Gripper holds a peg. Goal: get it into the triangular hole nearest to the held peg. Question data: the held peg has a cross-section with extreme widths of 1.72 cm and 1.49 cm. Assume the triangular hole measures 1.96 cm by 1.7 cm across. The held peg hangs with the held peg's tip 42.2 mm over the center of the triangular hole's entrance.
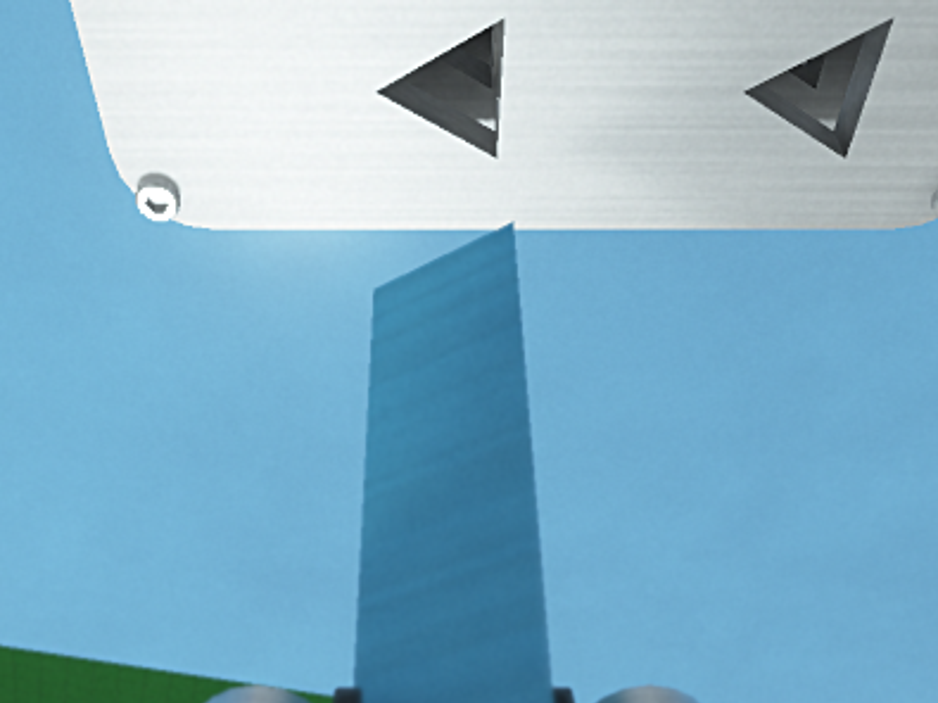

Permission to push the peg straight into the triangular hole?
Yes. It's lined up and straight, so slide it straight in.
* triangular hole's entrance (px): (458, 92)
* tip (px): (463, 289)
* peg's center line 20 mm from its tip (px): (467, 416)
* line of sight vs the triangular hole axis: 28.1°
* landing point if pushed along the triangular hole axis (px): (457, 91)
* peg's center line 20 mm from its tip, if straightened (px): (467, 416)
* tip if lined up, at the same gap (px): (465, 289)
